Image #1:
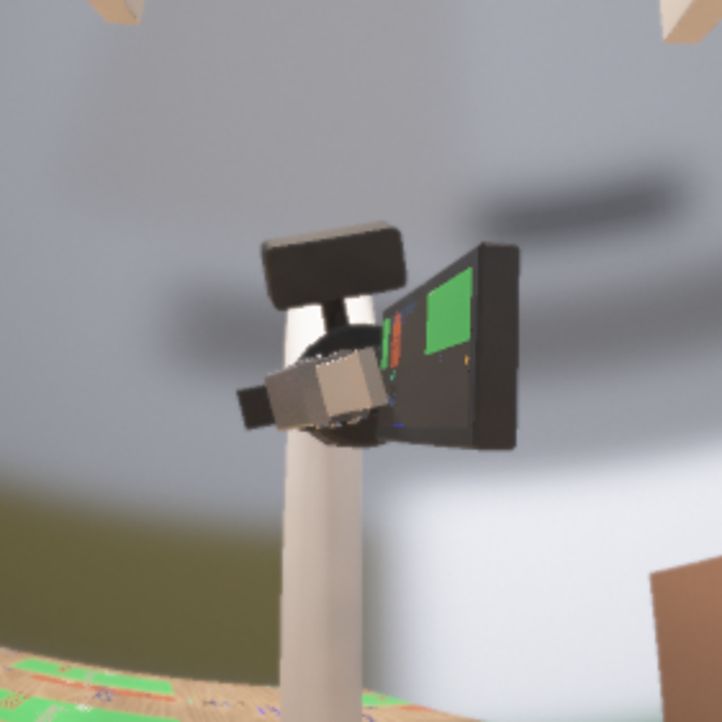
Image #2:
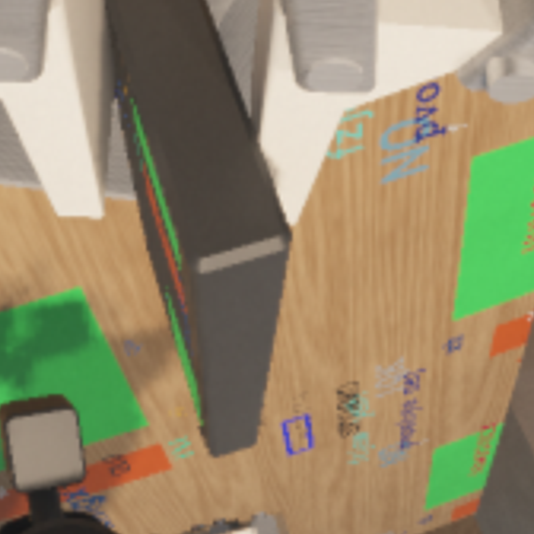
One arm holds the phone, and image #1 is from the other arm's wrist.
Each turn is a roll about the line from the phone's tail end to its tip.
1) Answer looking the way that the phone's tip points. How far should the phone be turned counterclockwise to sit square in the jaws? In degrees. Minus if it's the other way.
-19
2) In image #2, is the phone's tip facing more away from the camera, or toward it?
away
